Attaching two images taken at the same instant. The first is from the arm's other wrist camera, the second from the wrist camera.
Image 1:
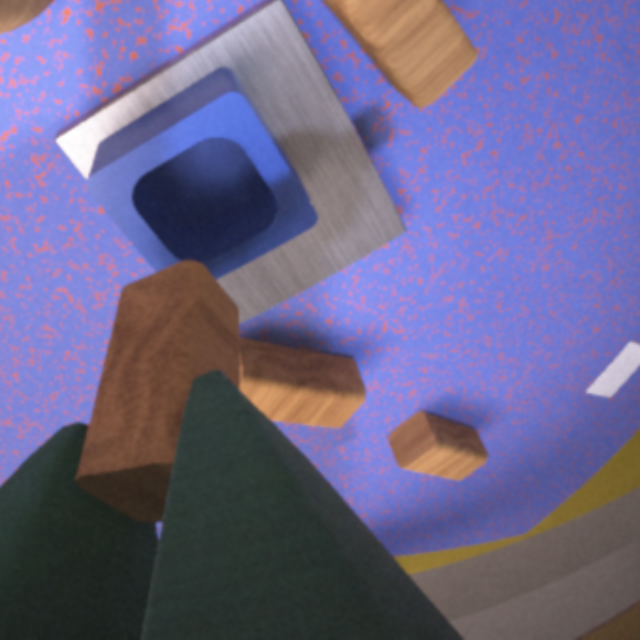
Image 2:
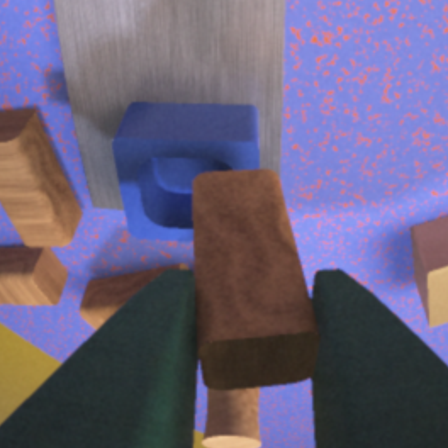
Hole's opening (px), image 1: (205, 204)
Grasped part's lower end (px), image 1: (180, 303)
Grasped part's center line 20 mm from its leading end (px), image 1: (171, 382)
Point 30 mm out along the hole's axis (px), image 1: (217, 298)
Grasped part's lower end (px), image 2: (236, 202)
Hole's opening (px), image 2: (188, 196)
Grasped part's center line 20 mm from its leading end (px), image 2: (245, 268)
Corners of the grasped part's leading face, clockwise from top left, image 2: (191, 172), (279, 167), (277, 227), (197, 233)
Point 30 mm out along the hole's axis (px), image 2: (173, 284)
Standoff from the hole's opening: 13 mm
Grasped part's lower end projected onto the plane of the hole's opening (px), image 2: (238, 167)
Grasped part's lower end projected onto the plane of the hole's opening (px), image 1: (178, 265)
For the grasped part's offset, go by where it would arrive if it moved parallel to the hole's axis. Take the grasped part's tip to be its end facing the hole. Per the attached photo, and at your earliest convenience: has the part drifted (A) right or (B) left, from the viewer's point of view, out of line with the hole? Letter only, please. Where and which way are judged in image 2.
A
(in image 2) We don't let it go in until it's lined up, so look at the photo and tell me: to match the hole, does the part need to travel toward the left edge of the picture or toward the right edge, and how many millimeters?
Toward the left edge, 12 mm
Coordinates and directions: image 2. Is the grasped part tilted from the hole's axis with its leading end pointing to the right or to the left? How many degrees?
6 degrees left
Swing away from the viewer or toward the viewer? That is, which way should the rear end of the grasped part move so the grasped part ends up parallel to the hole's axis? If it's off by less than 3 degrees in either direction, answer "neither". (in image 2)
neither
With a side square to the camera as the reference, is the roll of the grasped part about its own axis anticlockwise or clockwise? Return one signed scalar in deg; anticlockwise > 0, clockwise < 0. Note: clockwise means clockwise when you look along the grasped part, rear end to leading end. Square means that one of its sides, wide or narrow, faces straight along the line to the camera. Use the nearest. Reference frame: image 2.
-4
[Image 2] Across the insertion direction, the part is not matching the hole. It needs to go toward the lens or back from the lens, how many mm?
Back from the lens, 12 mm.
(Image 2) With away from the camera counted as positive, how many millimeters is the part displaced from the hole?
-12 mm
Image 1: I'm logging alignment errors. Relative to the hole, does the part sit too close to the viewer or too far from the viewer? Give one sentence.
It sits too far from the viewer.
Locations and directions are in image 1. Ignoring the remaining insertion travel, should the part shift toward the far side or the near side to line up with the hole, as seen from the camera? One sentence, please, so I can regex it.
It should shift toward the near side.
